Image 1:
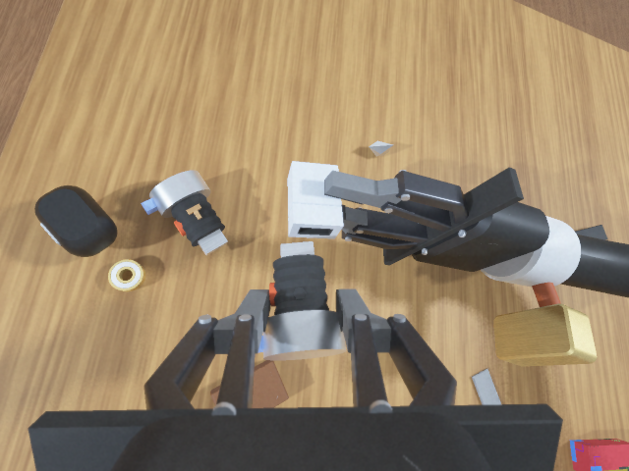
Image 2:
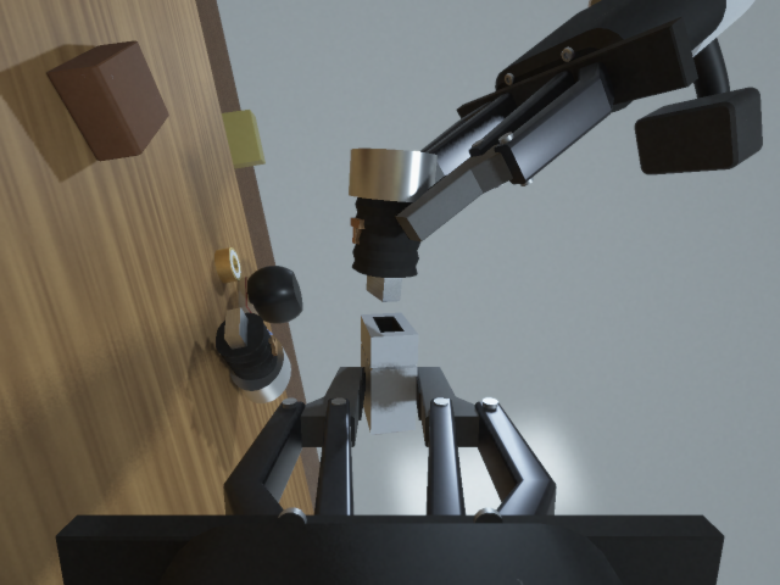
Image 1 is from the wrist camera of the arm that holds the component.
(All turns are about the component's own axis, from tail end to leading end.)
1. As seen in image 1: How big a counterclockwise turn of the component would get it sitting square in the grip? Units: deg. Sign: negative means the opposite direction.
-3
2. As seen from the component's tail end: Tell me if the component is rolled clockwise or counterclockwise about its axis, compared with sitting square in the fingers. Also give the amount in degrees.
3 deg counterclockwise
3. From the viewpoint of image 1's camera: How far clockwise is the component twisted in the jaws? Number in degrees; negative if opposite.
-3
